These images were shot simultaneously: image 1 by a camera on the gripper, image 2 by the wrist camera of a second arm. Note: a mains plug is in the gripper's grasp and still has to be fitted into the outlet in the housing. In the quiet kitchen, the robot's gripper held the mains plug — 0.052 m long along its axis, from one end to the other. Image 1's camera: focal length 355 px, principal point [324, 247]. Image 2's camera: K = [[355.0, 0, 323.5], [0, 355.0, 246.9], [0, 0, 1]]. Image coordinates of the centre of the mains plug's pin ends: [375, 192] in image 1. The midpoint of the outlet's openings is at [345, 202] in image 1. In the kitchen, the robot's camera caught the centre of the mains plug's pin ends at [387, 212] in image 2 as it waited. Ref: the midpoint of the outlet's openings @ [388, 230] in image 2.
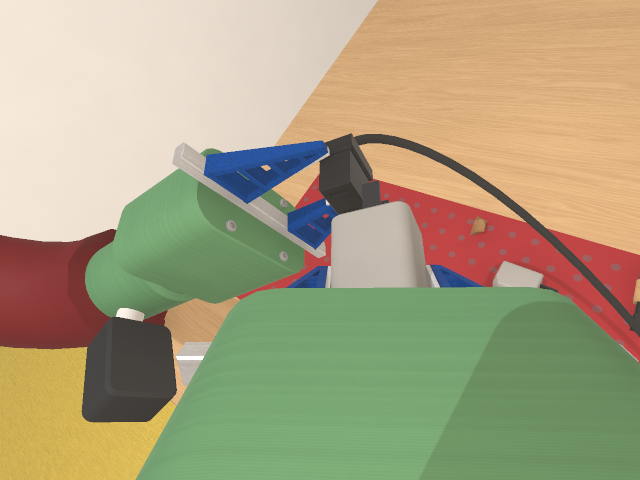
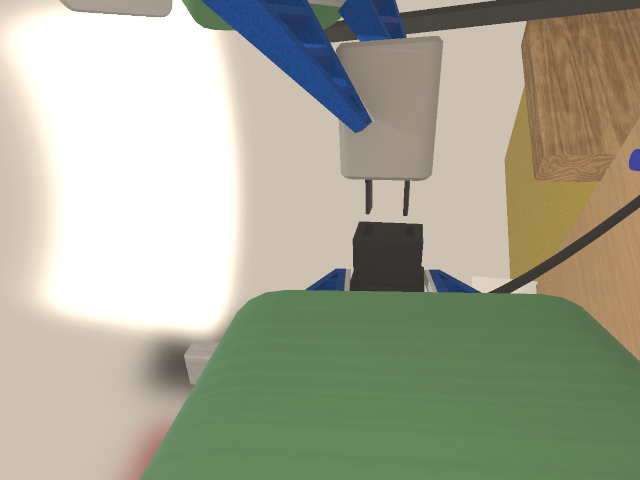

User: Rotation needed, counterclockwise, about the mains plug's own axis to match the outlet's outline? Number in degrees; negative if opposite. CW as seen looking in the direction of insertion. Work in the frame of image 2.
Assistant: +2

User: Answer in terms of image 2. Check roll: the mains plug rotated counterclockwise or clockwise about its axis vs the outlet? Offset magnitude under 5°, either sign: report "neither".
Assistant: neither
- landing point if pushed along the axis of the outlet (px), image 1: [375, 191]
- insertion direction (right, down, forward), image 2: [0.06, 0.88, 0.47]
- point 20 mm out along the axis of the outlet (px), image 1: [345, 245]

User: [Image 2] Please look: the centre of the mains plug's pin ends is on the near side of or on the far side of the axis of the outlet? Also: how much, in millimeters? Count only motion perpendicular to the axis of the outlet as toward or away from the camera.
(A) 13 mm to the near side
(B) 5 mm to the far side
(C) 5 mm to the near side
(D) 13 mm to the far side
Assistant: D

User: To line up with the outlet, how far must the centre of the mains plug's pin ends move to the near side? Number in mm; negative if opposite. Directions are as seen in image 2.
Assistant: +13
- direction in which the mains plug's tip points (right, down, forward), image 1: [0.03, -0.87, 0.48]
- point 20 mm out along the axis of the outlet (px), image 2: [390, 168]
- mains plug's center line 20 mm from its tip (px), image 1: [378, 238]
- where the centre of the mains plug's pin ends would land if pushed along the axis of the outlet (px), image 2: [387, 214]

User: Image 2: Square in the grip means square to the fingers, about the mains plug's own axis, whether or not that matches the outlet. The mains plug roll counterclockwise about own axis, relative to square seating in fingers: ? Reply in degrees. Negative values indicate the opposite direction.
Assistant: +21

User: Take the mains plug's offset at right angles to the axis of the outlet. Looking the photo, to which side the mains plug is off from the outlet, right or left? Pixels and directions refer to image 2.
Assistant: Left

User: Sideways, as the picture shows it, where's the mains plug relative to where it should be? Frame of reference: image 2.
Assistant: Too far left
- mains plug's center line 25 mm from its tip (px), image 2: [389, 138]
